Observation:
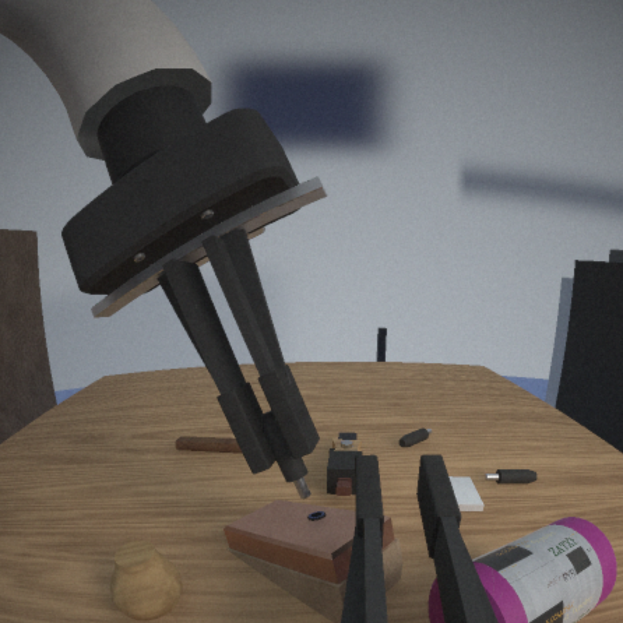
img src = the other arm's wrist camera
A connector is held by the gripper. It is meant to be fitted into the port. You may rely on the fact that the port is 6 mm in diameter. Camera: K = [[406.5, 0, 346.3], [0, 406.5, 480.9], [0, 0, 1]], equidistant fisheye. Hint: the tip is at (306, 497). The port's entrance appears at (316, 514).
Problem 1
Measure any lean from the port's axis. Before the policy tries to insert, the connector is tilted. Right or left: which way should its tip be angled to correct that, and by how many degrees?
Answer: Left, 11 degrees
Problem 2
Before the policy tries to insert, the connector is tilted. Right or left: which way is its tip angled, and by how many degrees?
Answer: Right, 11 degrees
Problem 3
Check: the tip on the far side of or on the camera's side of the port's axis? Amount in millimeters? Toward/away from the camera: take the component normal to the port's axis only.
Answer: camera's side, 8.4 mm
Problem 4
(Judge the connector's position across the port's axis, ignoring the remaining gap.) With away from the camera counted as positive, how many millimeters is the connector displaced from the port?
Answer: -8.4 mm
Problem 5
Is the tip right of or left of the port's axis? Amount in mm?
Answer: left, 2.6 mm
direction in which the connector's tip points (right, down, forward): [0.37, 0.87, 0.32]
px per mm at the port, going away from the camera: 0.7
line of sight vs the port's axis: 69°
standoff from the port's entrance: 13.2 mm
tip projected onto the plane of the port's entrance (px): (312, 522)
